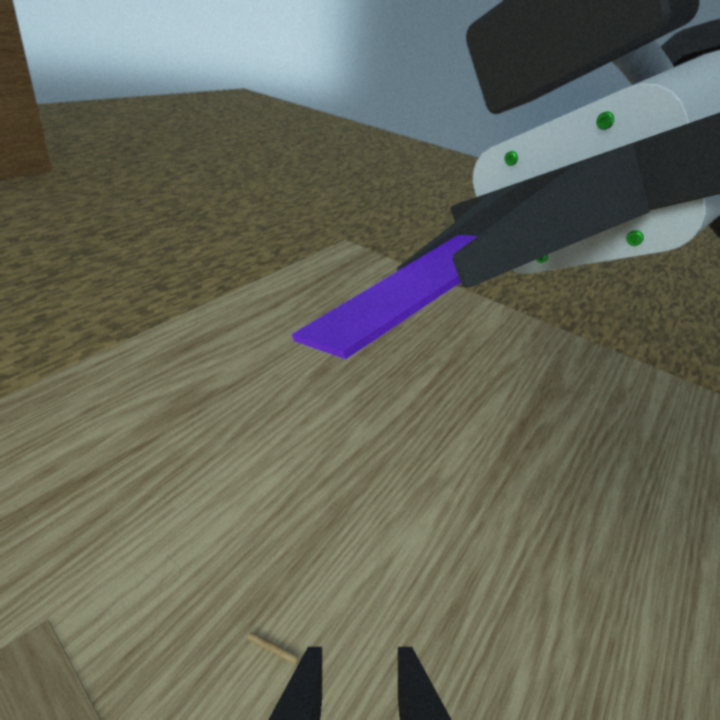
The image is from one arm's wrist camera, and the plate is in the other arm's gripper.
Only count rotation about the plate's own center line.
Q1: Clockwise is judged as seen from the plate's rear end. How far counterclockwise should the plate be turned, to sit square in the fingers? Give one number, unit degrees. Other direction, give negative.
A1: -14
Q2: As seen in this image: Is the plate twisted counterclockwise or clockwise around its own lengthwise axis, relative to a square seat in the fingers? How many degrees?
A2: 14° clockwise
